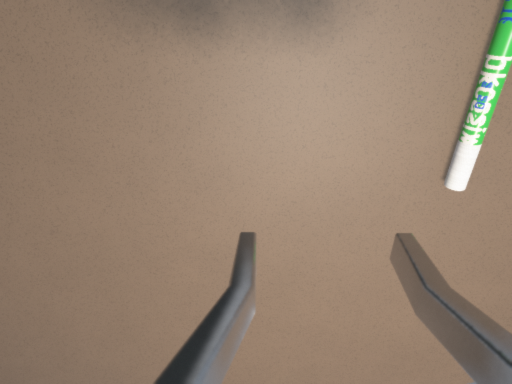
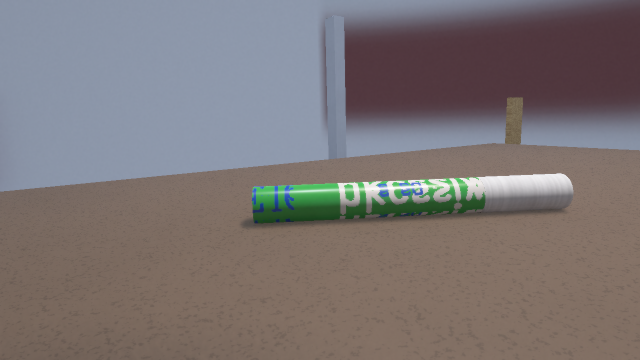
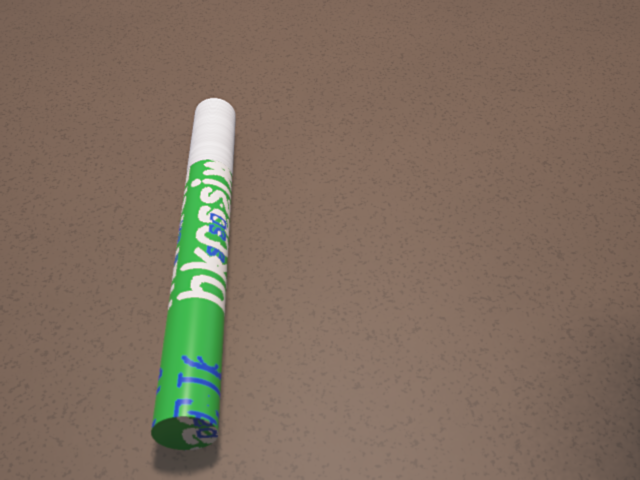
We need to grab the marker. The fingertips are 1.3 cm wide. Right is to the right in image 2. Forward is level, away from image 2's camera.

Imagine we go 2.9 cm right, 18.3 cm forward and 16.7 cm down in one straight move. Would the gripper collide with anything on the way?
Yes
